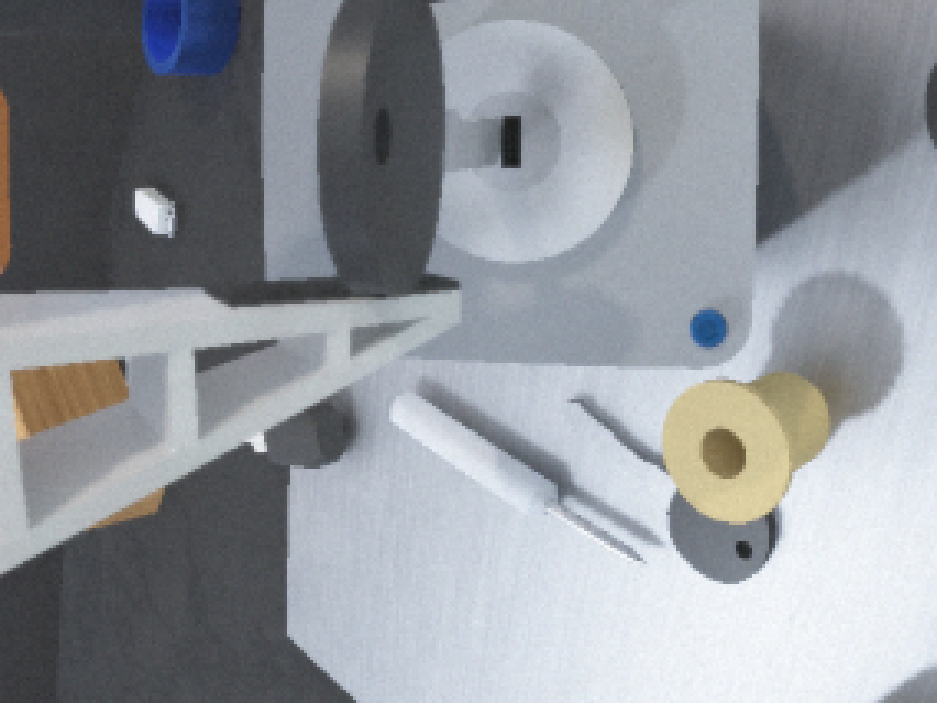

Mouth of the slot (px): [511, 141]
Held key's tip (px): [493, 139]
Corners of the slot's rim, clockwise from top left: [502, 114], [521, 114], [520, 168], [502, 167]
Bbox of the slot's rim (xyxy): [502, 114, 521, 168]
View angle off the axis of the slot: 10°
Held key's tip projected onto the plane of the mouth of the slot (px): [493, 139]
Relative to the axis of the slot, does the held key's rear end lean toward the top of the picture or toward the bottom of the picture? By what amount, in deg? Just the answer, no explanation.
2° up
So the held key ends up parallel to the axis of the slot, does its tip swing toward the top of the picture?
Yes
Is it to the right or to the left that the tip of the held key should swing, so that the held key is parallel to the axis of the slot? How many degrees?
1° right
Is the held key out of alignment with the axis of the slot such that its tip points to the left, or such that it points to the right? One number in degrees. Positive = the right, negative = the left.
-1
